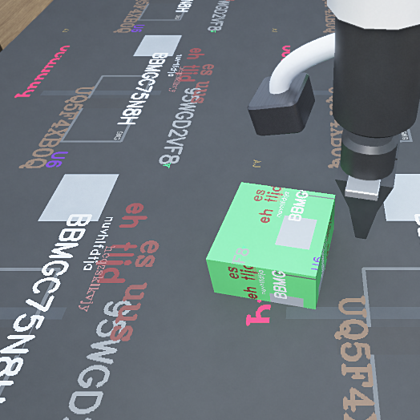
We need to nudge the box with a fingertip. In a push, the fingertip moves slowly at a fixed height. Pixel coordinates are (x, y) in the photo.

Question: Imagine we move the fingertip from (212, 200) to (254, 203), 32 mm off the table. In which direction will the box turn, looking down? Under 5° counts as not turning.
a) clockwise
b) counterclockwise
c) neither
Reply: a
